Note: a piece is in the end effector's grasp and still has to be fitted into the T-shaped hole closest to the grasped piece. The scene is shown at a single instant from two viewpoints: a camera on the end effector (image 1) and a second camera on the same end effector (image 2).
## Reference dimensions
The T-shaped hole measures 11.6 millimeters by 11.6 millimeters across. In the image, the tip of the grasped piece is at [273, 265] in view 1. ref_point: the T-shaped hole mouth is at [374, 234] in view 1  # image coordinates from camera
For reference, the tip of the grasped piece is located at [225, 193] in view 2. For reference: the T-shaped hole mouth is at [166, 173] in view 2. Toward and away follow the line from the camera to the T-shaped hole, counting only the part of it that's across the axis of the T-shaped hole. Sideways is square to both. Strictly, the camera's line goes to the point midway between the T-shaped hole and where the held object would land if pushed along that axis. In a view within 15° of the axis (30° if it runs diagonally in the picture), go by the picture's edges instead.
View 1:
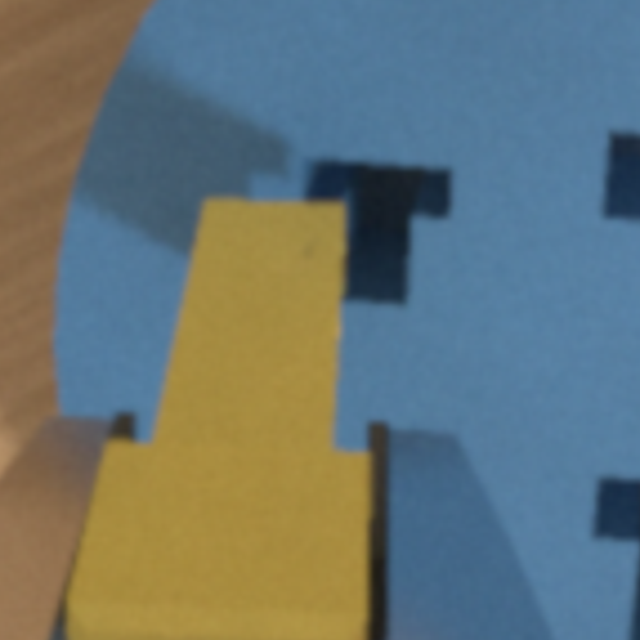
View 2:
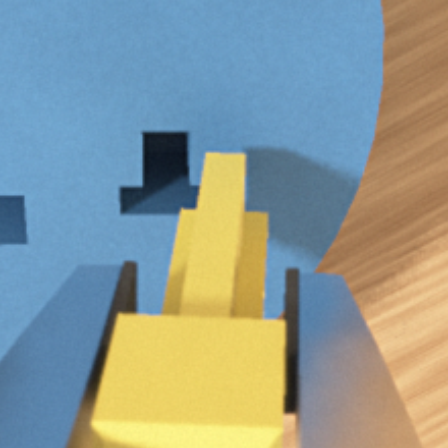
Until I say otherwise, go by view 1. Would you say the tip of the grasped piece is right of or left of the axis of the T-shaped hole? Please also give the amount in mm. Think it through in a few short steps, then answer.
Leading end at [273, 265], T-shaped hole at [374, 234]
Gap along the axis ≈ 6.5 mm
Pushed straight in, it lands at [287, 236]
Its miss has a component of 79.7 px left
Scale that way ≈ 12.84 px/mm
Offset = 79.7 / 12.84 = 6.2 mm
=> left, 6.2 mm
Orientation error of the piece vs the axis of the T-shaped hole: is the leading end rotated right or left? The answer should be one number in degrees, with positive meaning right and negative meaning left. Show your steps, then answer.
Leading end at [273, 265]
30 mm back along its center line: [247, 468]
If it were straight, that would be at [194, 438]
The difference has a component of 61.2 px right
At about 16.29 px/mm, that's 61.2 / 16.29 = 3.8 mm
Its back end leans asin(3.8 / 30) = 7° that way, so its leading end points left
=> -7
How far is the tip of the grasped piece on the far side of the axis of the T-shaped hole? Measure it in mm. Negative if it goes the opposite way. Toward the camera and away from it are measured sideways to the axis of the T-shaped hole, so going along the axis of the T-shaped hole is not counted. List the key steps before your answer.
View 1: leading end at [273, 265], T-shaped hole at [374, 234]
View 2: leading end at [225, 193], T-shaped hole at [166, 173]
Let g be the gap along the axis, d the offset away from view 1's camera, and s the offset to the right in view 1
s ≈ -6.2 mm
In view 1 it looks 4.7 mm out along the axis: 0.36 g + 0.93 d + 0.05 s = 4.7
In view 2 it looks 2.6 mm out along the axis: 0.48 g - 0.83 d - 0.3 s = 2.6
Solving: g = 6.5 mm, d = 2.9 mm
=> 2.9
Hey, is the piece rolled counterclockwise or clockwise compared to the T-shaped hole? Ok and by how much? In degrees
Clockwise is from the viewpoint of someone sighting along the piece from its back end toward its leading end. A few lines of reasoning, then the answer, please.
Across its leading end, its midline runs from [204, 262] to [343, 268]
Matched to the T-shaped hole, that would run from [204, 262] to [343, 268]
So it's rolled about 0°
=> 0°
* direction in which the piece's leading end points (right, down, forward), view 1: [0.01, -0.46, 0.89]
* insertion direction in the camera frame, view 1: [0.12, -0.39, 0.91]
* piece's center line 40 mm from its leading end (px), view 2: [201, 386]
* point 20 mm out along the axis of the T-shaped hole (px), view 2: [169, 260]
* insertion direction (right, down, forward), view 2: [-0.10, -0.51, 0.85]
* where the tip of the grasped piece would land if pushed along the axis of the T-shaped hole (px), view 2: [222, 167]
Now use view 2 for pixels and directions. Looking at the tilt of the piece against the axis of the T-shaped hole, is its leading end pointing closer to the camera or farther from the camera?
farther
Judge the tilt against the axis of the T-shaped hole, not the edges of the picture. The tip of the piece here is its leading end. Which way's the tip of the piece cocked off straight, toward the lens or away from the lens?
Away
